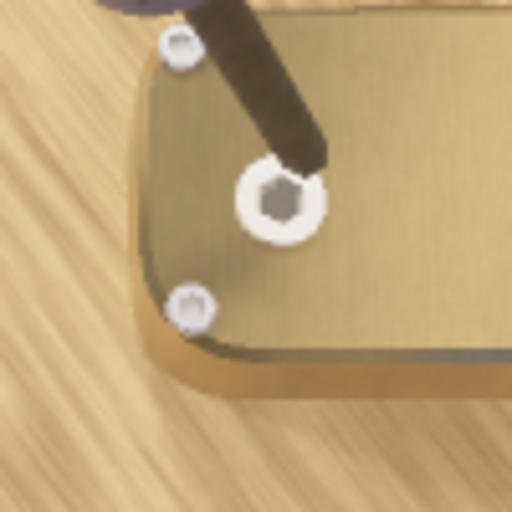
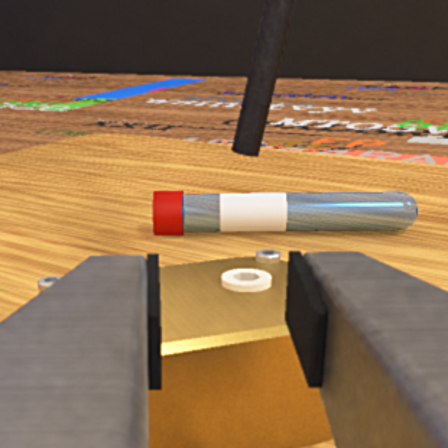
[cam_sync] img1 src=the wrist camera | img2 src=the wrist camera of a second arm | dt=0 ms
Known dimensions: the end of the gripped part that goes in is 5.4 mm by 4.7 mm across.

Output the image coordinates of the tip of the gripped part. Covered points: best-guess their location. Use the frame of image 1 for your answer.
(305, 154)
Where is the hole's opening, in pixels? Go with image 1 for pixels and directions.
(281, 199)
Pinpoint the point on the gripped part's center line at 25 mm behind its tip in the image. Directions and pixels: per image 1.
(267, 93)
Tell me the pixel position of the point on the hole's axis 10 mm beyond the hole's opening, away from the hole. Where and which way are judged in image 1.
(289, 176)
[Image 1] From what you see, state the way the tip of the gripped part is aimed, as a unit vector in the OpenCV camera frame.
[0.28, 0.39, 0.88]
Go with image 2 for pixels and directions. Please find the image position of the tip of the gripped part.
(244, 154)
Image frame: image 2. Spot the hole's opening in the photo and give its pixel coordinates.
(246, 276)
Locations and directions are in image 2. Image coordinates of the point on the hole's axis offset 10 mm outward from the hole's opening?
(246, 229)
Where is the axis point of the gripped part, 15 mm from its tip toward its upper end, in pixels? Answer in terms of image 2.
(262, 77)
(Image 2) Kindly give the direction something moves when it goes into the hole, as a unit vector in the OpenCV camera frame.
[0.04, 0.95, 0.32]
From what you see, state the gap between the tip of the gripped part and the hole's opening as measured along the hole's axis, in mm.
24.8
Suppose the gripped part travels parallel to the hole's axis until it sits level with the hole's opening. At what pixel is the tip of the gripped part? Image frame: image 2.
(243, 274)
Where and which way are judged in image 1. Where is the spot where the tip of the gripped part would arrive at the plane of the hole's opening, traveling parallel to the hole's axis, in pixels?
(282, 211)
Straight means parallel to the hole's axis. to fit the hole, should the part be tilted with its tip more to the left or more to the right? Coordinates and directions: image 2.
right
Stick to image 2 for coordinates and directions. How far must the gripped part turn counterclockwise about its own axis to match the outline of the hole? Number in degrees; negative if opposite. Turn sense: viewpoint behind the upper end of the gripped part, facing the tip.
0
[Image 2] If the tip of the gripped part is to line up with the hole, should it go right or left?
right
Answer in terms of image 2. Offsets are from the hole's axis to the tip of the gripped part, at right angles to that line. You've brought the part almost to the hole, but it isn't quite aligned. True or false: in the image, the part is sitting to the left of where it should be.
True
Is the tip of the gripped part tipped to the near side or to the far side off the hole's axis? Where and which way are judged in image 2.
near side
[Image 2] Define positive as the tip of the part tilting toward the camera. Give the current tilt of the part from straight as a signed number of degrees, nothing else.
7
